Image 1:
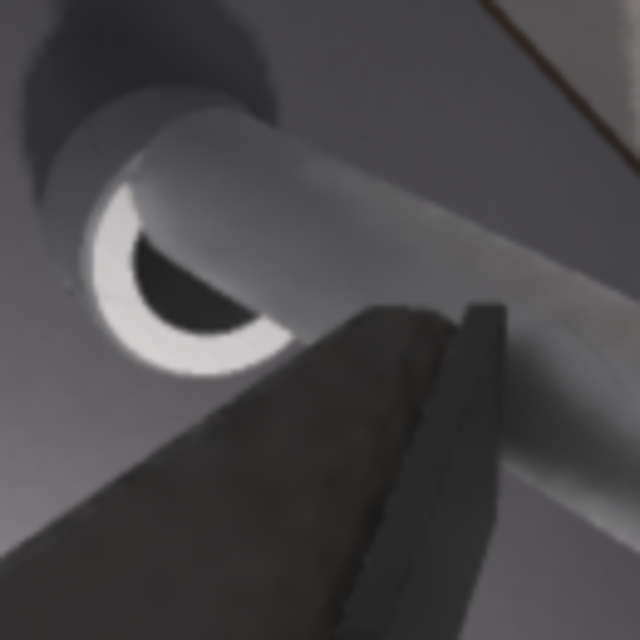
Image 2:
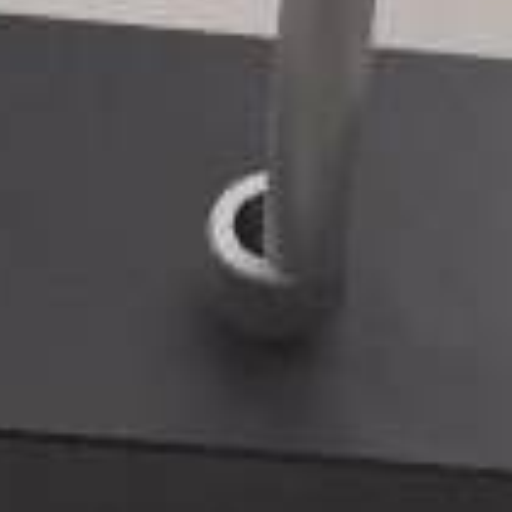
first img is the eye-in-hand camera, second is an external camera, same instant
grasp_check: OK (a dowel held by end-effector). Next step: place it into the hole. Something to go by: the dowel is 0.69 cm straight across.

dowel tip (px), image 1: (213, 189)
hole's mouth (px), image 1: (213, 256)
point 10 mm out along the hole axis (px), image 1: (273, 320)
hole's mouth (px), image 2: (277, 224)
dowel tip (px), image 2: (305, 243)
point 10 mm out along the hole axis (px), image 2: (275, 150)
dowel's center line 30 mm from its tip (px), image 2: (324, 41)
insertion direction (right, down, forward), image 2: [-0.13, 0.56, 0.82]
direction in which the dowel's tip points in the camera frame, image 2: [-0.19, 0.48, 0.86]
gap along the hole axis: 1 mm
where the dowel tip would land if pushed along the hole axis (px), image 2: (305, 247)
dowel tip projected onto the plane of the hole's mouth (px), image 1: (210, 186)
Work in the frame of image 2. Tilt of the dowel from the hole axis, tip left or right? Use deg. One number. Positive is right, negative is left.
-3
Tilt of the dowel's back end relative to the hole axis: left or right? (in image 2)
right
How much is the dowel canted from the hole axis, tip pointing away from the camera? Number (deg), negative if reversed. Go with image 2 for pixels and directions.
+5
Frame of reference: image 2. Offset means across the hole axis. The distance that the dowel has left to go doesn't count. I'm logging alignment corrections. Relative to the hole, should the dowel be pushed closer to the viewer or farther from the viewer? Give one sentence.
It should be pushed farther from the viewer.
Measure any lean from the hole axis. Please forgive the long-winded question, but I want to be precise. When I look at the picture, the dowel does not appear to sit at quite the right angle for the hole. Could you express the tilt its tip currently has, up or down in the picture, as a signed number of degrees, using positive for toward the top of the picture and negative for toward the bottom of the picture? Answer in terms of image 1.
-6°
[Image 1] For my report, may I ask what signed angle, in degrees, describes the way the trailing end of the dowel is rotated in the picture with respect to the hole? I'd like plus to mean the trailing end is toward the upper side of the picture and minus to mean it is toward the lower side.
+6°
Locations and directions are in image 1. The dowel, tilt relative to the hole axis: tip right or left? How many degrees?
left, 1°
